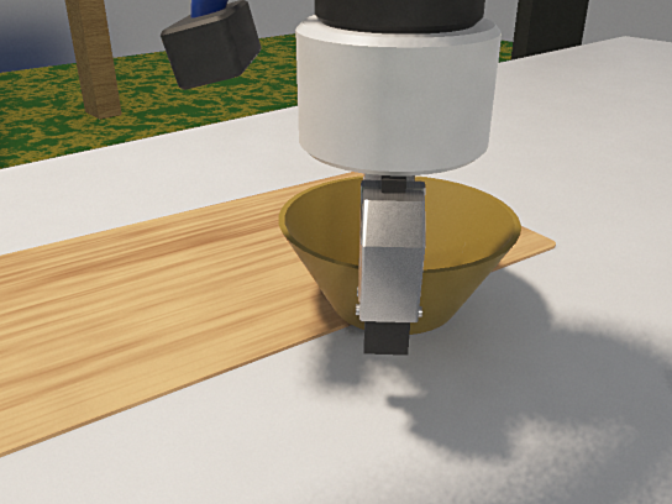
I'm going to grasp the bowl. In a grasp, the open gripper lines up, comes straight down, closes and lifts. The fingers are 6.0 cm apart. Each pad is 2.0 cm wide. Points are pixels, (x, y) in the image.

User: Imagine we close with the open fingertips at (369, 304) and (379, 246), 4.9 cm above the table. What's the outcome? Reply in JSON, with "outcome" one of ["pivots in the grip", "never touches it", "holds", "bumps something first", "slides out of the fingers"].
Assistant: {"outcome": "pivots in the grip"}
